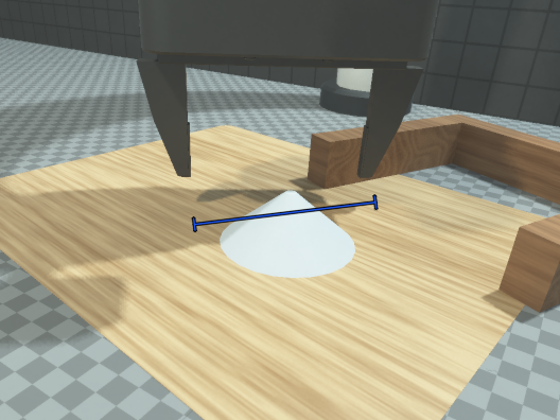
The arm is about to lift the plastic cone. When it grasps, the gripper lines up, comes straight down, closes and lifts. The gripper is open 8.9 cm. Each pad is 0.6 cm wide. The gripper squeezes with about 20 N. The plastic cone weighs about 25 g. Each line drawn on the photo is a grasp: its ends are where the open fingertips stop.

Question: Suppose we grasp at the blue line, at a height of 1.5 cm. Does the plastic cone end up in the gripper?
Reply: No
